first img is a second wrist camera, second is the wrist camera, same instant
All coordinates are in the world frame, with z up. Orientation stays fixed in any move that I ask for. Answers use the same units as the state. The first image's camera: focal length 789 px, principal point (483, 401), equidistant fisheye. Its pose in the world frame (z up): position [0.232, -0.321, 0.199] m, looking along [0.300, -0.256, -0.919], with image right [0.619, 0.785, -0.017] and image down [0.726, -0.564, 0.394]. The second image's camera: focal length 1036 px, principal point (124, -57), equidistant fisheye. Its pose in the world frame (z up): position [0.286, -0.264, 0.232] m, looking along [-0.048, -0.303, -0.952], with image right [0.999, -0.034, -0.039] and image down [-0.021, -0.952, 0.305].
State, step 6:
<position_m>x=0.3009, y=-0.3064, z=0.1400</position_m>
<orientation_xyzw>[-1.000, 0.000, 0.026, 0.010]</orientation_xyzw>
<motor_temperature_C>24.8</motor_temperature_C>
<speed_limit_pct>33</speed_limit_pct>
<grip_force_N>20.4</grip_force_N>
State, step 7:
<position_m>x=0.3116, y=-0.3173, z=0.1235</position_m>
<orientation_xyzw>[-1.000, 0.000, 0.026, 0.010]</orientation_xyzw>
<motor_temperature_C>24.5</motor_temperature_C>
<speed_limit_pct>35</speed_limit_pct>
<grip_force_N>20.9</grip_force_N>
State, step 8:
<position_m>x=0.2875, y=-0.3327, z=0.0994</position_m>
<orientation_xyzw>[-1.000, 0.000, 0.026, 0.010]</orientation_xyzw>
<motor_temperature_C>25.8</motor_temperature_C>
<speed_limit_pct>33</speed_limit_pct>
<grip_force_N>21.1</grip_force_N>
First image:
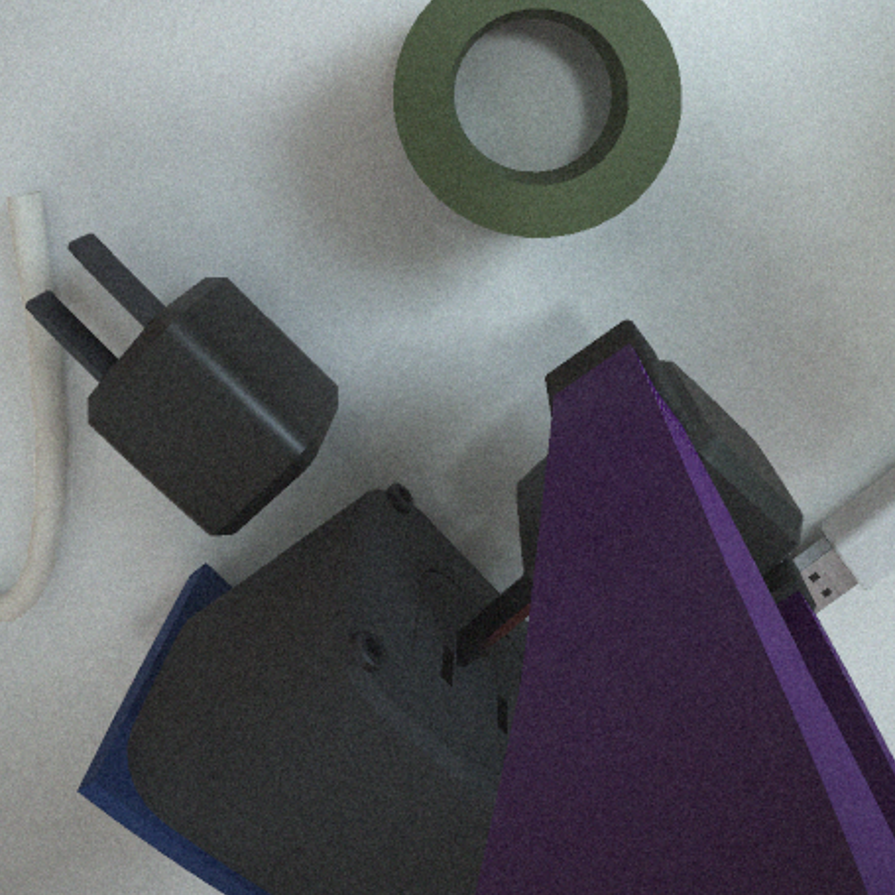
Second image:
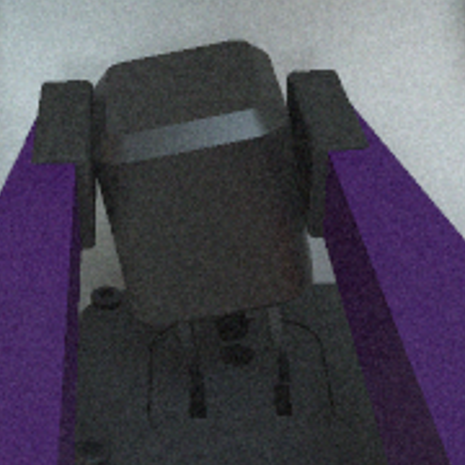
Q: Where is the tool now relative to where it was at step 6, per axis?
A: x=-0.0134, y=-0.0263, z=-0.0406
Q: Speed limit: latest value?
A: 33%
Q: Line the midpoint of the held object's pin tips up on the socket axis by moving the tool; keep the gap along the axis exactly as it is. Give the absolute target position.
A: x=0.2876, y=-0.3327, z=0.1017
